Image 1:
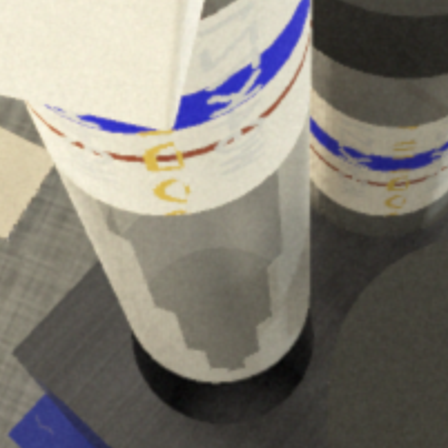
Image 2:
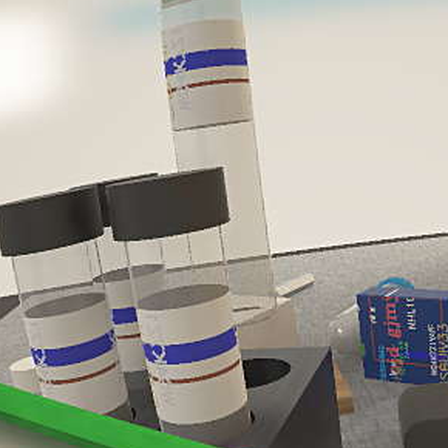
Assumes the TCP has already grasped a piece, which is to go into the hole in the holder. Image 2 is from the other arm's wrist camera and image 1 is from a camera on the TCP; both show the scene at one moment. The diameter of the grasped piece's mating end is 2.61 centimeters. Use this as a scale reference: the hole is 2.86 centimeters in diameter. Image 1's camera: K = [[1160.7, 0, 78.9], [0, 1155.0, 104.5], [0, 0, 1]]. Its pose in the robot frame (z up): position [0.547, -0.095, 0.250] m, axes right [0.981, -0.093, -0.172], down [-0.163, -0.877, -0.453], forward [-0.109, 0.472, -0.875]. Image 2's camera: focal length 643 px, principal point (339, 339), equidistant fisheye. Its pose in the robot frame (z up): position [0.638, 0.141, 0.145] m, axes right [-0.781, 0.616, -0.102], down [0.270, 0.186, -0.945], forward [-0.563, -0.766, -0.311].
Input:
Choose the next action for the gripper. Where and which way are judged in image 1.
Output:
It's lined up and straight, so guide it straight in.
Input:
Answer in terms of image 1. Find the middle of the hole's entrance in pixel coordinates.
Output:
(221, 332)
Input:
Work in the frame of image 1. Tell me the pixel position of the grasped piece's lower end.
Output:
(216, 293)
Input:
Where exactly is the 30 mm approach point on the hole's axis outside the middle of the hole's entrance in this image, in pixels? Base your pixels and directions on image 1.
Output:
(207, 270)
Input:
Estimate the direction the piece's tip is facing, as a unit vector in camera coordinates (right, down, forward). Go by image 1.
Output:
[0.17, 0.45, 0.87]
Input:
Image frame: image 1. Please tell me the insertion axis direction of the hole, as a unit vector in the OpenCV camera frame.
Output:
[0.17, 0.45, 0.87]
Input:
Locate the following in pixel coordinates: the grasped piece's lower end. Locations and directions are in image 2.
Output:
(239, 316)
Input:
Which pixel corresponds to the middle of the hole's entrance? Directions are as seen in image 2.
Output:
(249, 372)
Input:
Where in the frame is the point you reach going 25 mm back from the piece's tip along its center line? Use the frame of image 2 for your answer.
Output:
(228, 242)
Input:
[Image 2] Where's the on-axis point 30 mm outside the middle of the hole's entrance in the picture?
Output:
(236, 287)
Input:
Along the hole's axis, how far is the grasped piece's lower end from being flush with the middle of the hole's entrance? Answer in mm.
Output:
20.1 mm
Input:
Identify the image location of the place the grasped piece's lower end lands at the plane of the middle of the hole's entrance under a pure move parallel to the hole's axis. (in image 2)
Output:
(248, 373)
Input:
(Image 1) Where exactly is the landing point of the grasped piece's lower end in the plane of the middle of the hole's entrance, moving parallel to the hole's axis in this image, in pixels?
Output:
(225, 332)
